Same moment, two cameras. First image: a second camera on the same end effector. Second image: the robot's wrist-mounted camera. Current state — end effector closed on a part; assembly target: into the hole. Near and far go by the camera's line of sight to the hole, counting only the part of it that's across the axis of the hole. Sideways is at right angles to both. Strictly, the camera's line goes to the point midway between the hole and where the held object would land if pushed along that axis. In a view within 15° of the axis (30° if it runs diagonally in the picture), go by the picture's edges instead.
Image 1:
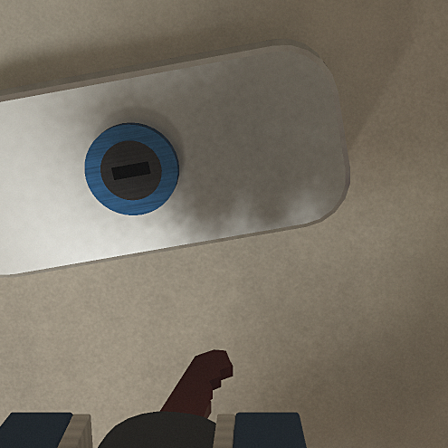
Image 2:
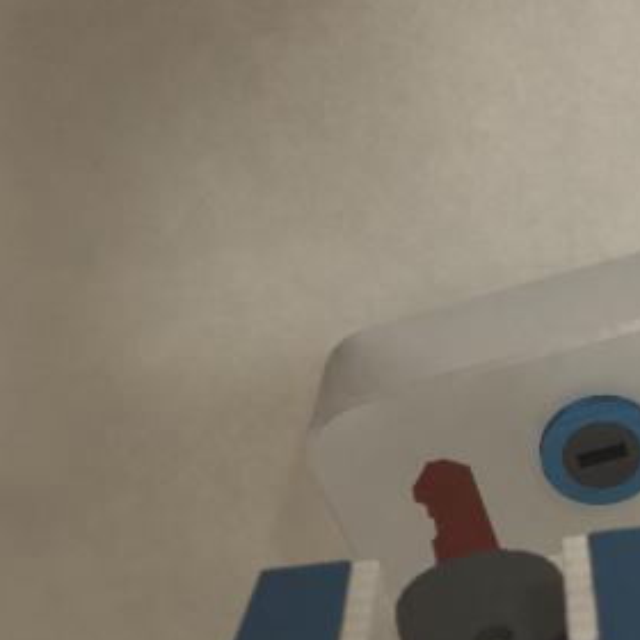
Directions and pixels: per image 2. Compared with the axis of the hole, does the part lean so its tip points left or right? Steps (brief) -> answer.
Tip at [436, 467]
30 mm back along its center line: [485, 614]
If it were straight, that would be at [425, 632]
The difference has a component of 60.3 px right
At about 9.73 px/mm, that's 60.3 / 9.73 = 6.2 mm
Its back end leans asin(6.2 / 30) = 12° that way, so its tip points left
So: left
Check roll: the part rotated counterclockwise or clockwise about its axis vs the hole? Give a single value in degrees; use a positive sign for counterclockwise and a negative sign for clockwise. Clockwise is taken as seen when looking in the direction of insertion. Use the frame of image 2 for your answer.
-10
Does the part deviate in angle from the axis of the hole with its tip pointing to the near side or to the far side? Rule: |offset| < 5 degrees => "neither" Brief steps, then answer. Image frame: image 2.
If it were straight, the part would be seen about 35° from end-on
It's seen about 32° from end-on
Its back end leans 35 - 32 = 3° to the near side, so its tip points to the far side
So: neither
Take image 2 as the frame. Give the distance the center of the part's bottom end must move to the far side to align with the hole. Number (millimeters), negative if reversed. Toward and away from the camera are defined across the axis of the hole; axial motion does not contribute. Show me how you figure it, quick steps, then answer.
Image 2: tip at [436, 467], hole at [602, 455]
Image 1: tip at [220, 355], hole at [131, 170]
Let g be the gap along the axis, d the offset away from image 2's camera, and s the offset to the right in image 2
s ≈ -23.6 mm
In image 2 it looks -1.5 mm out along the axis: 0.57 g + 0.82 d + 0.09 s = -1.5
In image 1 it looks 16.3 mm out along the axis: 0.29 g - 0.77 d + 0.56 s = 16.3
Solving: g = 36.5 mm, d = -24.6 mm
So: 24.6
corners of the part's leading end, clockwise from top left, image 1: [214, 349], [226, 350], [226, 360], [214, 359]
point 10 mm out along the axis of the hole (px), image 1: [122, 181]
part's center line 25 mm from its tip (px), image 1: [174, 434]
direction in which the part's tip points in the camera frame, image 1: [0.21, -0.27, 0.94]
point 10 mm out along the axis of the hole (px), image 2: [607, 490]
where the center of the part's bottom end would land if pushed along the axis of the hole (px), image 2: [446, 330]
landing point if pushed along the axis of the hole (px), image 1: [231, 281]
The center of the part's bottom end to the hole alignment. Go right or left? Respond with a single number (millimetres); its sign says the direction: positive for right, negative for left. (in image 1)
-30.1
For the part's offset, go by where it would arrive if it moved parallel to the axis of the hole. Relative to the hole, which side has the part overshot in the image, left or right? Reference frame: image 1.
Right
